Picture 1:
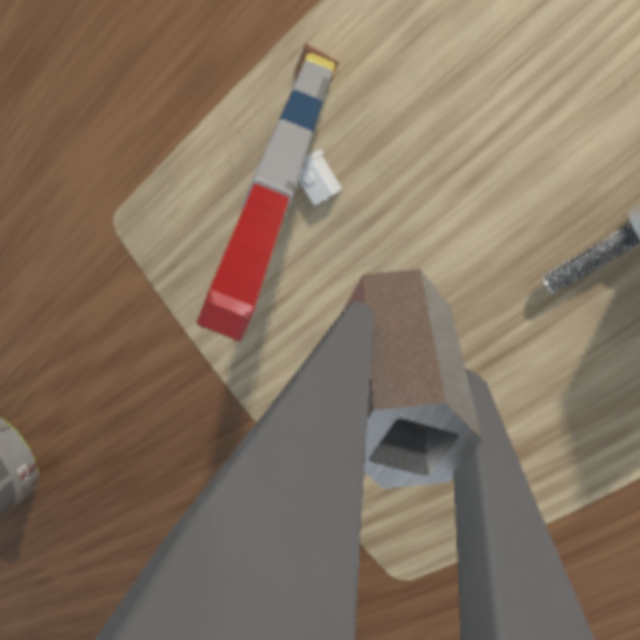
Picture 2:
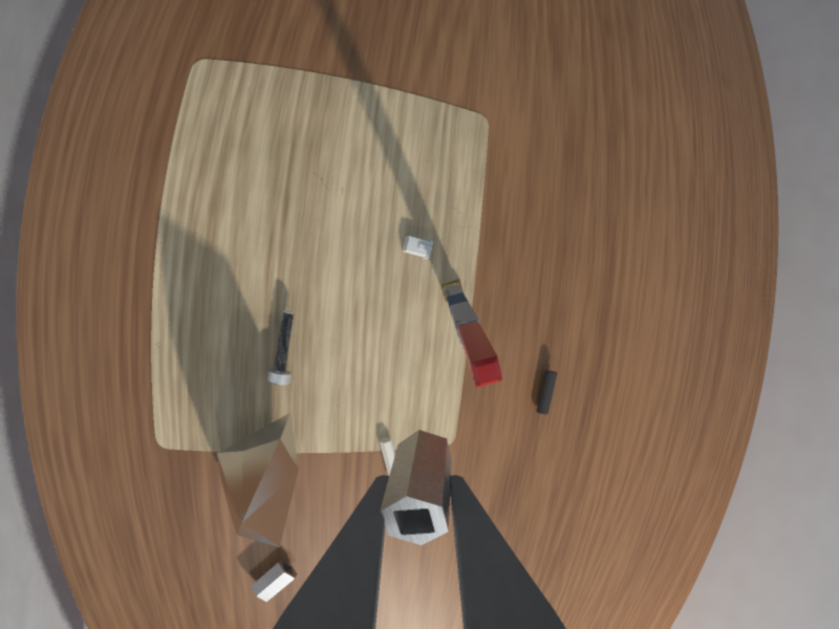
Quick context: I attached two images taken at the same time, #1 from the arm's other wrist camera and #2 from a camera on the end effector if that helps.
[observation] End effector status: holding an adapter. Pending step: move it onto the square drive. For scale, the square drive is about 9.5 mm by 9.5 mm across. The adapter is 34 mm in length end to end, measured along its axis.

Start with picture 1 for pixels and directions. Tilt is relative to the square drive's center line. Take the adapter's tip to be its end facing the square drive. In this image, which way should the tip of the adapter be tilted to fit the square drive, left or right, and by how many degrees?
Right, 6 degrees

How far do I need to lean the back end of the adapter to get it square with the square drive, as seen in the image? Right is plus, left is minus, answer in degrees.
-6°

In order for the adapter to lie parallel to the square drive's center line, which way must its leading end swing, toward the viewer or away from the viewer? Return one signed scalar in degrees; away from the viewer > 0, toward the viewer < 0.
0

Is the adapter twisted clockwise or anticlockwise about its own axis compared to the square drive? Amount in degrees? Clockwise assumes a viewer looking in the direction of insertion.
Clockwise, 3 degrees

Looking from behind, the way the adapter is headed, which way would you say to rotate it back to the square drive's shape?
Counterclockwise.

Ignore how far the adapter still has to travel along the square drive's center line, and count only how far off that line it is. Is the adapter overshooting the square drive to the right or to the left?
right

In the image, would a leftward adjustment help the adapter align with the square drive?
Yes

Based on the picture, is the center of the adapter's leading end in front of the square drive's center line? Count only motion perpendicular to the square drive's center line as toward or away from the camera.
Yes

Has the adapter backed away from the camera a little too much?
No
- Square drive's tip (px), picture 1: [223, 321]
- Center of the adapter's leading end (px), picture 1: [394, 309]
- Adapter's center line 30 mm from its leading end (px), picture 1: [410, 429]
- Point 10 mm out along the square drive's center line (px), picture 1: [211, 352]
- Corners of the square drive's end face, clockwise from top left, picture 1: [209, 298], [248, 314], [236, 342], [198, 327]
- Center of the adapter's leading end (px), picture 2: [425, 452]
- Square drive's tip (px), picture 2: [487, 373]
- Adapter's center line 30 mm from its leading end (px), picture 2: [415, 512]
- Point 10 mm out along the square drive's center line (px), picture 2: [492, 385]
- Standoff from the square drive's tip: 5.9 mm
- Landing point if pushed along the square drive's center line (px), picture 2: [424, 443]
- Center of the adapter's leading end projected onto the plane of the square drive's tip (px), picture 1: [395, 291]

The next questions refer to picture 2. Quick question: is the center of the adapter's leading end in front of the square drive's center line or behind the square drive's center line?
Behind
